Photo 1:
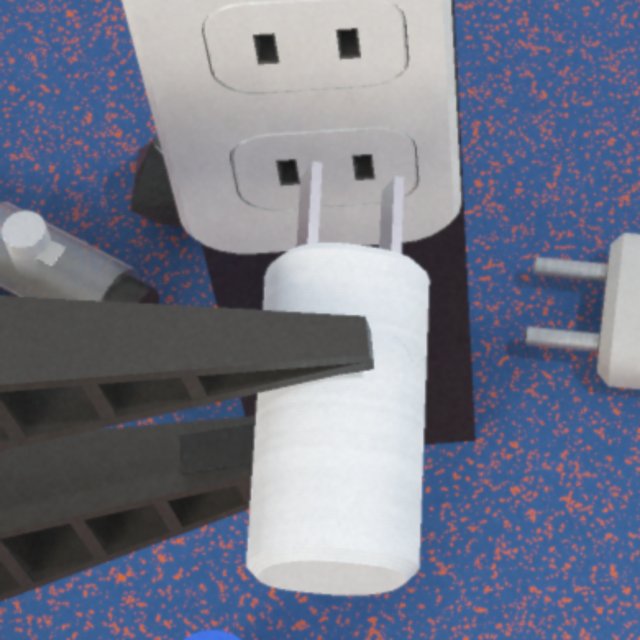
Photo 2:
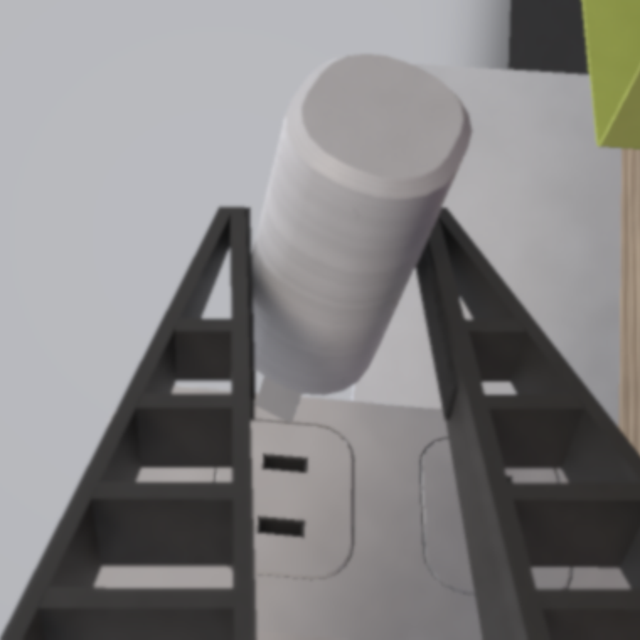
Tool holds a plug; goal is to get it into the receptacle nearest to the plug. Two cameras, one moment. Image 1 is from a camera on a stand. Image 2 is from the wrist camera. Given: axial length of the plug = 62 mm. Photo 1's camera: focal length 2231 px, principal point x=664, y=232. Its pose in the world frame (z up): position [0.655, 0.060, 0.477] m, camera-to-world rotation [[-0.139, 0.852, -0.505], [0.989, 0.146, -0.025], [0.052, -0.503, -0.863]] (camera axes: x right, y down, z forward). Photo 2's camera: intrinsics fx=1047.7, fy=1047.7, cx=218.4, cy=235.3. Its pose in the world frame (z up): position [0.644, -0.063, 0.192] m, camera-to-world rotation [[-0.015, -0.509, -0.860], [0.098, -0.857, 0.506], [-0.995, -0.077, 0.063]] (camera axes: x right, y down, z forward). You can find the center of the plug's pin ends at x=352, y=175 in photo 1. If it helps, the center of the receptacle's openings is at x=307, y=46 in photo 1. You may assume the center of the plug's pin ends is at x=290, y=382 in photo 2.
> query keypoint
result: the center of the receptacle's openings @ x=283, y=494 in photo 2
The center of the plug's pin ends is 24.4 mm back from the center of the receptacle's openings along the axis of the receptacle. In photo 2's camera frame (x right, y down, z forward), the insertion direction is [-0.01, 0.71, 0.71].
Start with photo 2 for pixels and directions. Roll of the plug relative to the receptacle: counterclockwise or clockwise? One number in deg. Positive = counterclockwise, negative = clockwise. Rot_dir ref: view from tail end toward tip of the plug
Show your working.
Across its tip, its midline runs from x=273, y=373 to x=308, y=391
Matched to the receptacle, that would run from x=271, y=379 to x=309, y=385
So it's rolled about 21° clockwise
Answer: -21
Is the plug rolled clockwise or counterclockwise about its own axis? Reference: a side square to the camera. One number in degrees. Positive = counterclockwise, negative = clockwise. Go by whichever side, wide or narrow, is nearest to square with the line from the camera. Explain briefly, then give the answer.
Across its tip, its midline runs from x=273, y=373 to x=308, y=391
Square to the camera, that would run from x=272, y=376 to x=309, y=389
So it's rolled about 9° clockwise
Answer: -9
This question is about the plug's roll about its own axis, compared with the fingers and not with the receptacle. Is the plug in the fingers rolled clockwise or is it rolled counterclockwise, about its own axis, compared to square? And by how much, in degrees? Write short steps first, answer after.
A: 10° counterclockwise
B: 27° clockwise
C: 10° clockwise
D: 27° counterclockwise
Across its tip, its midline runs from x=273, y=373 to x=308, y=391
Square in the fingers, that would run from x=271, y=381 to x=309, y=383
So it's rolled about 27° clockwise
Answer: B
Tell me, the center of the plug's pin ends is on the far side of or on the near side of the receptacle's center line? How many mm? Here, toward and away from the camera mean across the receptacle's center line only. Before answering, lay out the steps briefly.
Photo 2: tip at x=290, y=382, receptacle at x=283, y=494
Photo 1: tip at x=352, y=175, receptacle at x=307, y=46
Let g be the gap along the axis, d the offset away from photo 2's camera, and s the offset to the right in photo 2
s ≈ -0.6 mm
In photo 2 it looks 17.7 mm out along the axis: 0.52 g + 0.85 d = 17.7
In photo 1 it looks 19.5 mm out along the axis: 0.82 g - 0.02 d + 0.58 s = 19.5
Solving: g = 24.3 mm, d = 5.9 mm
Answer: far side, 5.9 mm
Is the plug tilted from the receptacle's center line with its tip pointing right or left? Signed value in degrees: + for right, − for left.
-7
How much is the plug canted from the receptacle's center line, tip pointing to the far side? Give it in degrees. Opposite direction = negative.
5
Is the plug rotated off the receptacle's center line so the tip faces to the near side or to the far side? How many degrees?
far side, 5°
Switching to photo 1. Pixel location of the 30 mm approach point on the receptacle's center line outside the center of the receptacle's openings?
x=314, y=211
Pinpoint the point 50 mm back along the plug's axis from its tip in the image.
x=336, y=497
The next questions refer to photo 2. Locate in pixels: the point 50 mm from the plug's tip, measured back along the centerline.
x=360, y=179
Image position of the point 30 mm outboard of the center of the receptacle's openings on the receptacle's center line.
x=293, y=391
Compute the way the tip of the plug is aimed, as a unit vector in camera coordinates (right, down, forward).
[-0.12, 0.62, 0.77]
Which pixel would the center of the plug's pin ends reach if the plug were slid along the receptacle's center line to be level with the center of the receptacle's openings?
x=282, y=465
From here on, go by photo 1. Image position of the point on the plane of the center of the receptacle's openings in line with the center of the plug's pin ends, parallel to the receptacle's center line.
x=345, y=42
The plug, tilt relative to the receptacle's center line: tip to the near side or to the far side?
near side
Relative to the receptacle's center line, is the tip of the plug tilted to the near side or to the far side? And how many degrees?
near side, 7°
